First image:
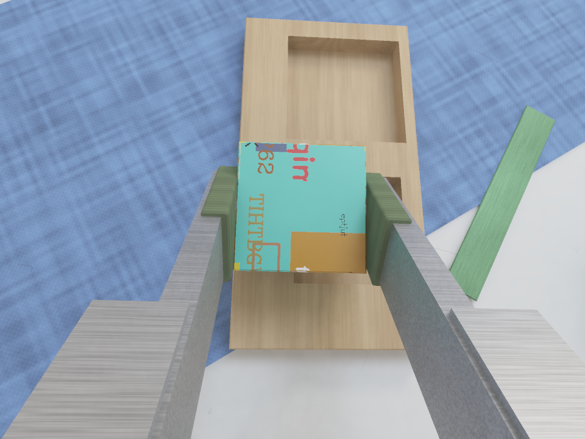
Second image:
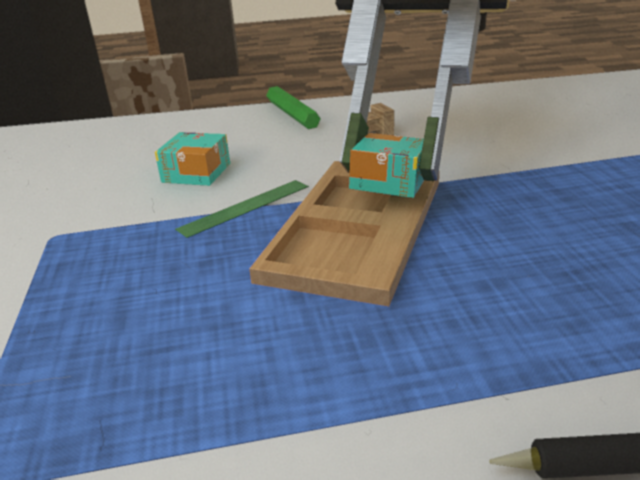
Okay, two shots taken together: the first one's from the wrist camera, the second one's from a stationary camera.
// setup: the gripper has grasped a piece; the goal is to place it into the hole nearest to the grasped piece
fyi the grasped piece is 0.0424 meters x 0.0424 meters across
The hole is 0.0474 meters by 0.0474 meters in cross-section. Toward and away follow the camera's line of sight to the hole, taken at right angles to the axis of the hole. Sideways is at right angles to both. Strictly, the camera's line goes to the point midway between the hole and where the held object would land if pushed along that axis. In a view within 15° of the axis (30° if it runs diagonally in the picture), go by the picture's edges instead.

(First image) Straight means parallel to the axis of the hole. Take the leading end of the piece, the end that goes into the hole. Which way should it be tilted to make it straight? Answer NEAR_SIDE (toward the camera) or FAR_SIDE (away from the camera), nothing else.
NEAR_SIDE

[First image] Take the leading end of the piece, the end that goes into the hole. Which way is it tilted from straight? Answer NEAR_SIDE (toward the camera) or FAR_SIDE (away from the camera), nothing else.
FAR_SIDE

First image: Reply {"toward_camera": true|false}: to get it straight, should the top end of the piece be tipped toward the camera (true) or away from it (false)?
{"toward_camera": false}

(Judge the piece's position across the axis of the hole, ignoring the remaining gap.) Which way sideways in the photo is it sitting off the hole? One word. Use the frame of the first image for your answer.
left

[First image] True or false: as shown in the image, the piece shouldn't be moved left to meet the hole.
True
